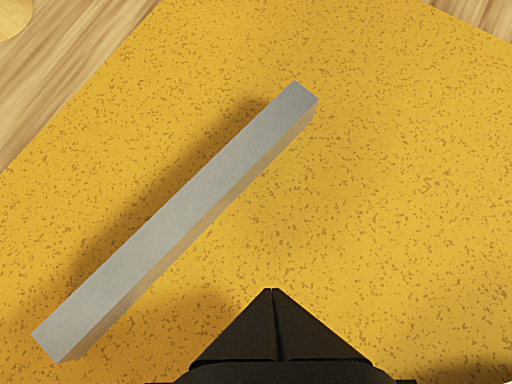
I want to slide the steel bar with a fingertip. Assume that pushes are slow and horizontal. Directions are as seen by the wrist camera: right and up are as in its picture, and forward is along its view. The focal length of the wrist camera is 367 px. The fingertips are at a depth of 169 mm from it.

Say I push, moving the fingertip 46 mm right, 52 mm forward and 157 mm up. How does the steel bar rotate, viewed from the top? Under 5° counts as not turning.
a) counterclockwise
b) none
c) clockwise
b

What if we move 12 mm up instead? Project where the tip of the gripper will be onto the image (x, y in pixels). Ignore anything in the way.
[271, 276]
